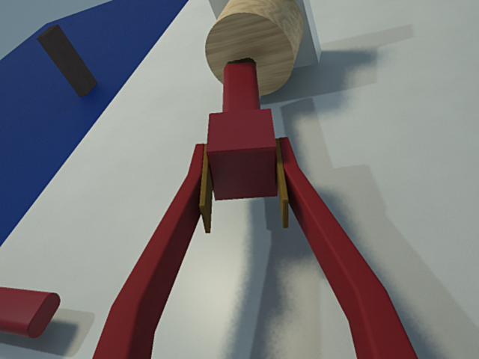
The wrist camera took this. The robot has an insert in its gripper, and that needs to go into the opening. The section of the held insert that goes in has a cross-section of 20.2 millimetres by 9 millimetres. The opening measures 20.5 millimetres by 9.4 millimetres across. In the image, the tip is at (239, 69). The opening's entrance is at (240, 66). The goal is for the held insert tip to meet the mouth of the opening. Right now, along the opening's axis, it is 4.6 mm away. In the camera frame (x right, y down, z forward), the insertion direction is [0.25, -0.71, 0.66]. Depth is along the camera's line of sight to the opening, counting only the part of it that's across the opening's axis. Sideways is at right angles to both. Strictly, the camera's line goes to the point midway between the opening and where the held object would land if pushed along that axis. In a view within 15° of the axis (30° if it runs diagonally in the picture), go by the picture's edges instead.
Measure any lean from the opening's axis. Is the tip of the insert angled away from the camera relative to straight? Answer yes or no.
yes
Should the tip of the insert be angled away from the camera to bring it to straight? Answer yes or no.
no
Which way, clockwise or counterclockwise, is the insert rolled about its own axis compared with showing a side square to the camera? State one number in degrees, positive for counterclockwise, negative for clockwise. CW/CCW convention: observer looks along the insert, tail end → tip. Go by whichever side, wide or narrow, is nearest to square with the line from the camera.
+2.8
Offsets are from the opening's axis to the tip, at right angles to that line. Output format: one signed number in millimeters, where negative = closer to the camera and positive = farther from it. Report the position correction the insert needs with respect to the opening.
1.1
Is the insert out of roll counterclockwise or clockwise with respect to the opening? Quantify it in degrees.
15.5 degrees clockwise
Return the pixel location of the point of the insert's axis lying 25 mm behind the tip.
(240, 89)
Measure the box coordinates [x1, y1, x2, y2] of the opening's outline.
[225, 58, 256, 74]
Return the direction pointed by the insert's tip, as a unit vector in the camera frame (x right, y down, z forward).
[-0.02, -0.66, 0.75]
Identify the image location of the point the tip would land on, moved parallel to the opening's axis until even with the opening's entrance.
(241, 65)
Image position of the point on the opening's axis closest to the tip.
(238, 70)
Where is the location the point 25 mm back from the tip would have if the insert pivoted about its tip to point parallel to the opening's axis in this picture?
(229, 92)
